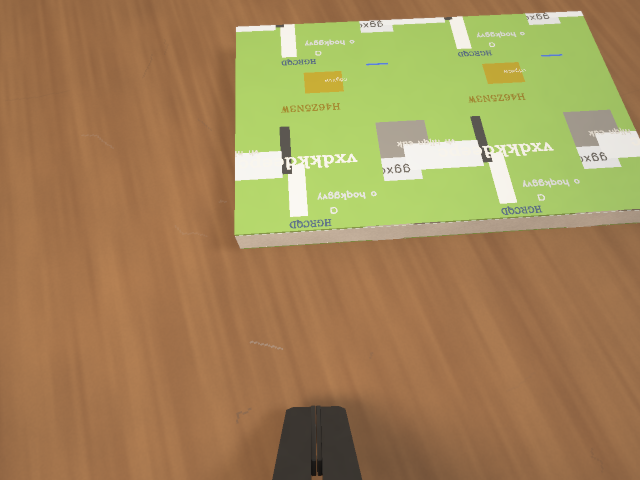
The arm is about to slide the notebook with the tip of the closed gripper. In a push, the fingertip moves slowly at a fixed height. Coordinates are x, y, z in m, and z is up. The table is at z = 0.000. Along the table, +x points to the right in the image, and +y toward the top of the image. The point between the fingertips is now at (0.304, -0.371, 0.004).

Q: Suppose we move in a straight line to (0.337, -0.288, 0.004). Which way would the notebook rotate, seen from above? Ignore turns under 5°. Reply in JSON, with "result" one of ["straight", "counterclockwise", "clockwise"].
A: {"result": "straight"}
